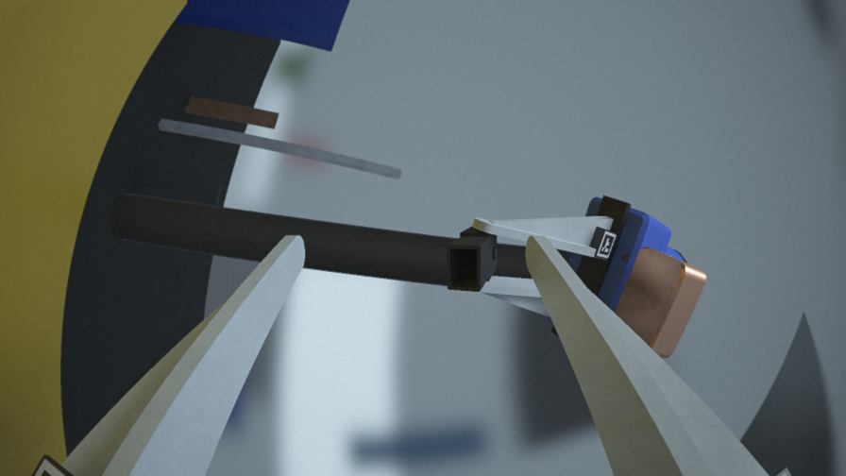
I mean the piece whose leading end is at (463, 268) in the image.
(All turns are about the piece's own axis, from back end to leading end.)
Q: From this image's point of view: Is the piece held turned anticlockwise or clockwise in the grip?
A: anticlockwise
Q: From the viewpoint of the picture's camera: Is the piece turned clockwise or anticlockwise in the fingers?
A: anticlockwise
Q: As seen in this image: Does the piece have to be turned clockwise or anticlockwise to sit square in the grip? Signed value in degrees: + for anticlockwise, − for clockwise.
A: -18.0
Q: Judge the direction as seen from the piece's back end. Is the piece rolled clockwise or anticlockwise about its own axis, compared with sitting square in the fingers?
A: clockwise
